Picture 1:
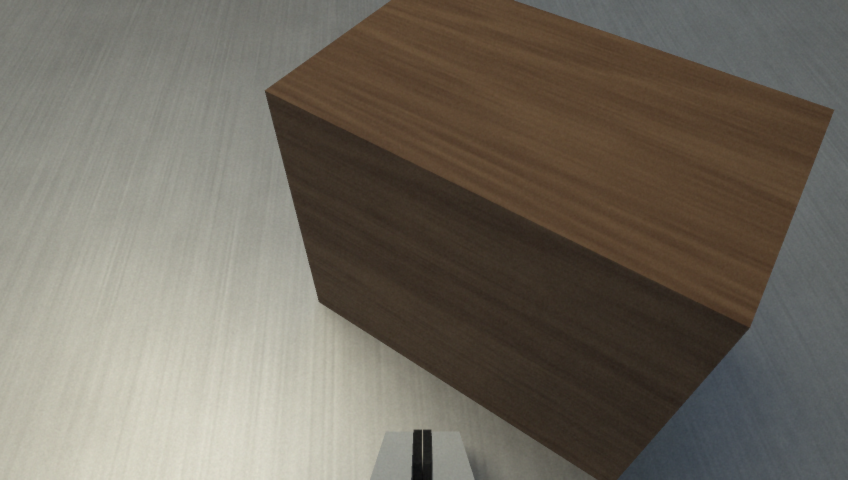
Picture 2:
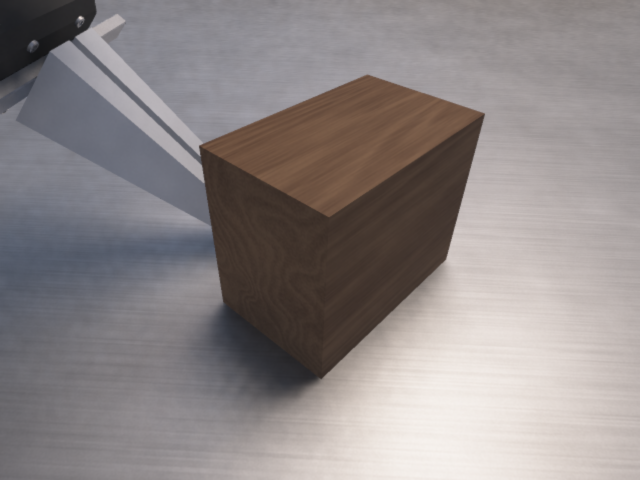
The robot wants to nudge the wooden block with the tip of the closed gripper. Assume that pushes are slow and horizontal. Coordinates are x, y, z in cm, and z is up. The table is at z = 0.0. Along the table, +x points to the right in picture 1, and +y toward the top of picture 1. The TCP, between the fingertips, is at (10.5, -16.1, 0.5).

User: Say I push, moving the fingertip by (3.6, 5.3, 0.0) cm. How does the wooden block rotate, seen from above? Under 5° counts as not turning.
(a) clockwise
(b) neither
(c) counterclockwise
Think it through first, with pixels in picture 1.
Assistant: The push goes from (422, 451) to (541, 277).
In picture 1, it goes mostly up.
The center of mass is at (519, 227). Projected to the push's height, it's at (504, 300).
The push's line passes right of the center of mass.
Pushing up, right of the center of mass, turns it counterclockwise.
Answer: c

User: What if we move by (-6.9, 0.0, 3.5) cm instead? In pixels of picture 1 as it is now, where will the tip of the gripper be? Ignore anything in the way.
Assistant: (78, 391)

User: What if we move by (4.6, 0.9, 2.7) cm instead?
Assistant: (630, 370)
